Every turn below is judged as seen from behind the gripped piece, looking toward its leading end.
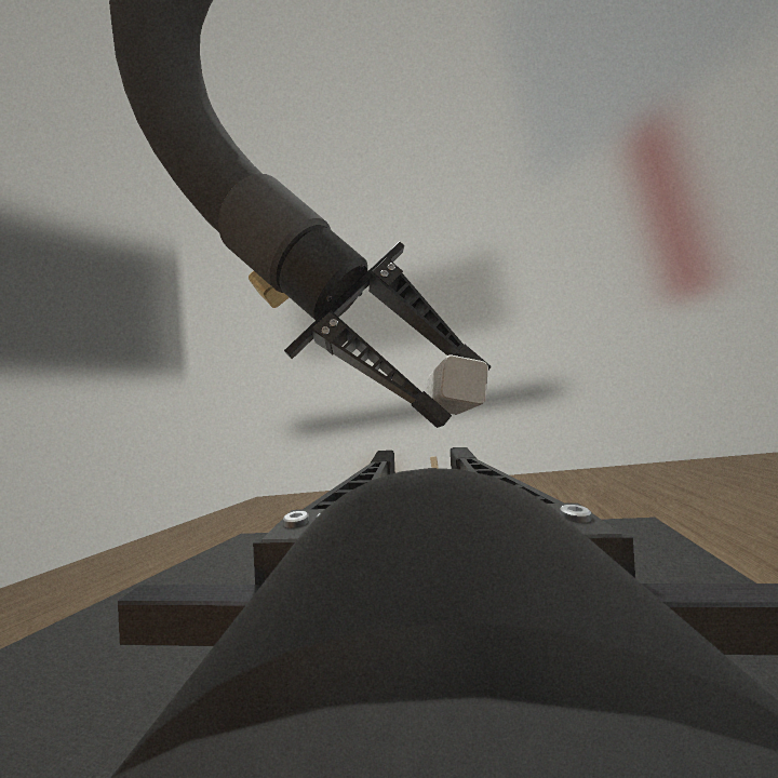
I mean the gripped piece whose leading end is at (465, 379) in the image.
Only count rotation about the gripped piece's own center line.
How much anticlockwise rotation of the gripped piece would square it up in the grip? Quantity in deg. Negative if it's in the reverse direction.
32
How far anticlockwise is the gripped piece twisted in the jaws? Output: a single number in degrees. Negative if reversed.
-32
